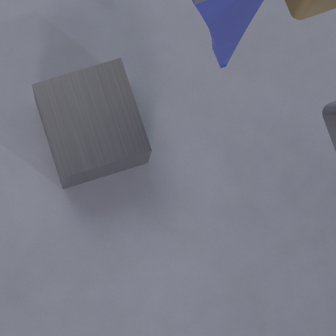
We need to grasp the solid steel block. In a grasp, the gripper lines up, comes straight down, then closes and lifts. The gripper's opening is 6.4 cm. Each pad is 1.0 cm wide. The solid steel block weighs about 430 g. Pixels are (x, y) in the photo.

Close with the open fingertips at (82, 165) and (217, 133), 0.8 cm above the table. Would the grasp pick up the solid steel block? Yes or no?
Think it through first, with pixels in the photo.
Way in: a finger hits the solid steel block at (84, 164).
Answer: No
